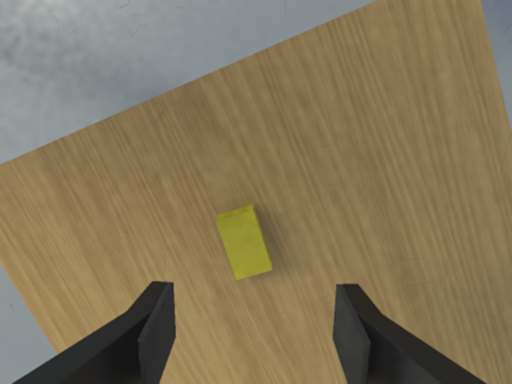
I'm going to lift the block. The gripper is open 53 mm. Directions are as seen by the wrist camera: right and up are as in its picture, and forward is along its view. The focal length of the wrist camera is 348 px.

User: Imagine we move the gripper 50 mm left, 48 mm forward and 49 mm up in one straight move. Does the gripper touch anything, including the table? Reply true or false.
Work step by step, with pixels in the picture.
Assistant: Path of the gripper's tip: (254, 310) to (149, 172)
Height above the table: 76 mm to 19 mm
Nothing is in the way.
Answer: false

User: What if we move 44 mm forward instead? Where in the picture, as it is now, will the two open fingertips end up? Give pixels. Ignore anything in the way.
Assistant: (197, 277) and (312, 278)

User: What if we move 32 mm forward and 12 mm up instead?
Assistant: (192, 256) and (317, 258)

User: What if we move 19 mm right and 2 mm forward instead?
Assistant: (232, 307) and (388, 309)

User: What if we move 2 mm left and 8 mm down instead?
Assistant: (169, 333) and (327, 334)
